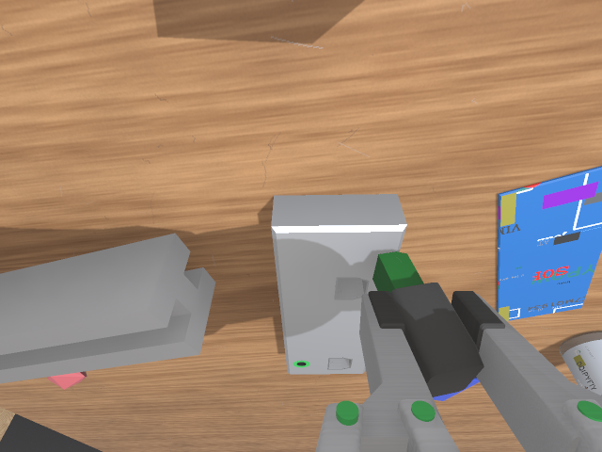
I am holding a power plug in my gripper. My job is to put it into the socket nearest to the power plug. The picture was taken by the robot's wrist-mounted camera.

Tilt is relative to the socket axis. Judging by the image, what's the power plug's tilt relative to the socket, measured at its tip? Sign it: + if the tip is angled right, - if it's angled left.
-11.1°

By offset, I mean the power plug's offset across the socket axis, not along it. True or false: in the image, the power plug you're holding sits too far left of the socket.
False

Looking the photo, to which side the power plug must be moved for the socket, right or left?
Left

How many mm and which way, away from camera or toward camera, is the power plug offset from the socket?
17 mm toward the camera.

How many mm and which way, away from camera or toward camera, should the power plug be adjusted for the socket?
17 mm away from the camera.

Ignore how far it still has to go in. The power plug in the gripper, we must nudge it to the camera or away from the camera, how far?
Away from the camera, 17 mm.
